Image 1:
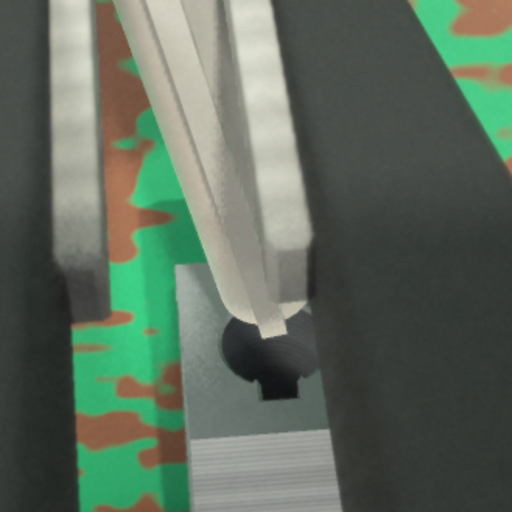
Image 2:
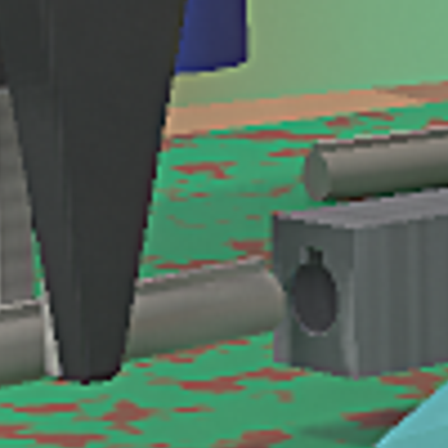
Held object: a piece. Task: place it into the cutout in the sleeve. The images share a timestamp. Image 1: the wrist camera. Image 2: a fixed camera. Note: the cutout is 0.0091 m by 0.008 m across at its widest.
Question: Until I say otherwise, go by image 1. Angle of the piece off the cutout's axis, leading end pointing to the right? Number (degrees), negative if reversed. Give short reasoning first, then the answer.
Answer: Leading end at (267, 284)
20 mm back along its center line: (207, 102)
If it were straight, that would be at (266, 89)
The difference has a component of 58.8 px to the left
At about 15.48 px/mm, that's 58.8 / 15.48 = 3.8 mm
Its back end leans asin(3.8 / 20) = 11° that way, so its leading end points to the right
Answer: 11
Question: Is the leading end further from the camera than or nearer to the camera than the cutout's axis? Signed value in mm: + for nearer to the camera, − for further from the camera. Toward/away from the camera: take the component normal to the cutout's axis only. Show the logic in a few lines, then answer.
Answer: Image 1: leading end at (267, 284), cutout at (273, 340)
Image 2: leading end at (260, 301), cutout at (313, 296)
Let g be the gap along the axis, d the offset away from image 1's camera, and s the offset to the right in image 1
s ≈ -0.5 mm
In image 1 it looks 4.1 mm out along the axis: 0.59 g + 0.8 d = 4.1
In image 2 it looks -0.4 mm across the axis (down is positive): 0.94 d - 0.33 s = -0.4
Solving: g = 7.8 mm, d = -0.6 mm
Answer: 0.6
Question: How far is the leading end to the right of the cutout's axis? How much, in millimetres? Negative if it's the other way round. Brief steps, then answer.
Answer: Leading end at (267, 284), cutout at (273, 340)
Gap along the axis ≈ 7.7 mm
Pushed straight in, it lands at (267, 347)
Its miss has a component of 6.2 px to the left
Scale that way ≈ 13.04 px/mm
Offset = 6.2 / 13.04 = 0.5 mm
Answer: -0.5
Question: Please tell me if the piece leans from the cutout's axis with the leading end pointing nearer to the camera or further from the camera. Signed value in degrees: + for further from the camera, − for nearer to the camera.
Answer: 2
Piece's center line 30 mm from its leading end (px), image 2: (71, 339)
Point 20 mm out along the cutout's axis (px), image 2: (166, 321)
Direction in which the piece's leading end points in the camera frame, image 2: [0.69, -0.20, 0.69]
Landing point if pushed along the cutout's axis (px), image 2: (316, 292)
